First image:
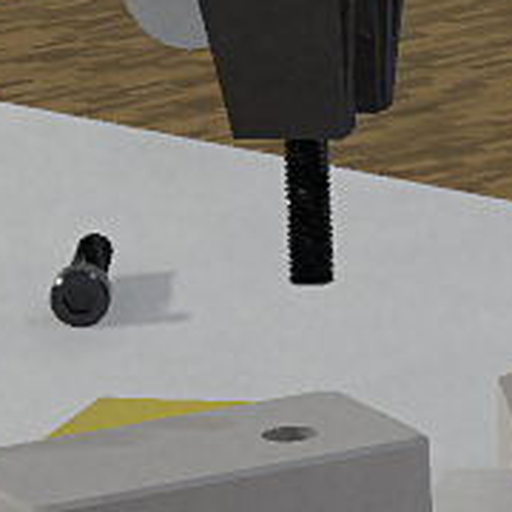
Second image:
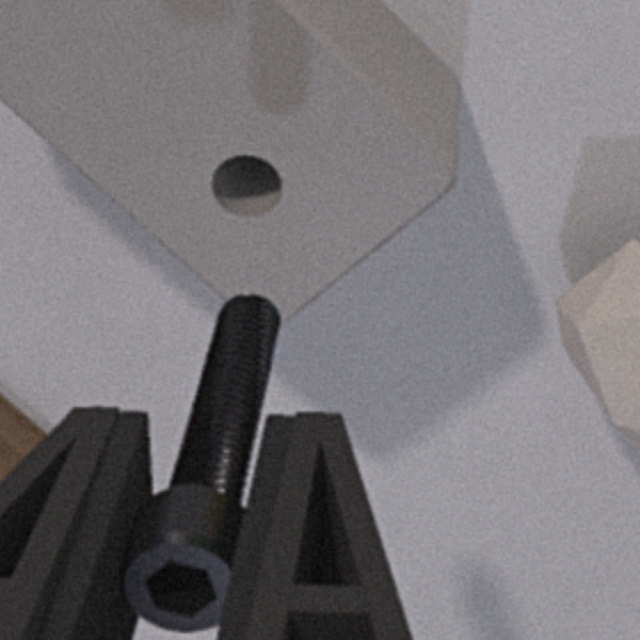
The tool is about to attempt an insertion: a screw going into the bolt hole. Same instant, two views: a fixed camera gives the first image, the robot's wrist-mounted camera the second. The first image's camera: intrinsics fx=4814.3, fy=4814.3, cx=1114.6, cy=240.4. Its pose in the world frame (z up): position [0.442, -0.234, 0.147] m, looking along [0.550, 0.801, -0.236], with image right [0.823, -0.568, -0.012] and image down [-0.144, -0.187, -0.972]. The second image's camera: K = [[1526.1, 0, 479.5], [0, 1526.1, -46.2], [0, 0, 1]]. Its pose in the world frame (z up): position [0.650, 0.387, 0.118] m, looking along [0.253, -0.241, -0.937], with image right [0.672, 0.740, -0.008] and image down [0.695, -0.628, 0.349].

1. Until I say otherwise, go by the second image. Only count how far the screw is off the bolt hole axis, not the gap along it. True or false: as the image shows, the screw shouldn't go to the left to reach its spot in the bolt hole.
False

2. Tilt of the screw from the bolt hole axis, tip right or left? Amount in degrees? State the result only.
0 deg

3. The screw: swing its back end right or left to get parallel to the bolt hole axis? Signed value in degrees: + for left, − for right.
0

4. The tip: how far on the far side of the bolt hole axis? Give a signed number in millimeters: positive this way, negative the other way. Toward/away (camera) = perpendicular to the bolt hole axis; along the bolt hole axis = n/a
1.9

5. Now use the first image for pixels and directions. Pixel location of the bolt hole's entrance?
[290, 433]

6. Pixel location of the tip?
[312, 281]

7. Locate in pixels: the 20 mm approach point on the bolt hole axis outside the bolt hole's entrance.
[282, 282]

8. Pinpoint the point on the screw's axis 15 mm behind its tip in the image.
[307, 166]

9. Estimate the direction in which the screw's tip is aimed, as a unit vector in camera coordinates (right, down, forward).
[0.00, 0.97, 0.24]

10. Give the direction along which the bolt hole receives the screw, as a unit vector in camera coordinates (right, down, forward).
[0.01, 0.97, 0.24]

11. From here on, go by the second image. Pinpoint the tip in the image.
[250, 318]

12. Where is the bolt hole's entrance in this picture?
[247, 186]

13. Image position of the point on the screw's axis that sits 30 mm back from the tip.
[189, 555]

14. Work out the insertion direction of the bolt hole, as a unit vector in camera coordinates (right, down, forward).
[0.01, -0.35, 0.94]

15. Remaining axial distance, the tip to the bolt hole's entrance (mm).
19.5 mm

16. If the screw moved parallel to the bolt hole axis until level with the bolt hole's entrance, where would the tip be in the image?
[278, 211]

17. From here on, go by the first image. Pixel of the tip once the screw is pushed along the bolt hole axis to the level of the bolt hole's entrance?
[319, 427]
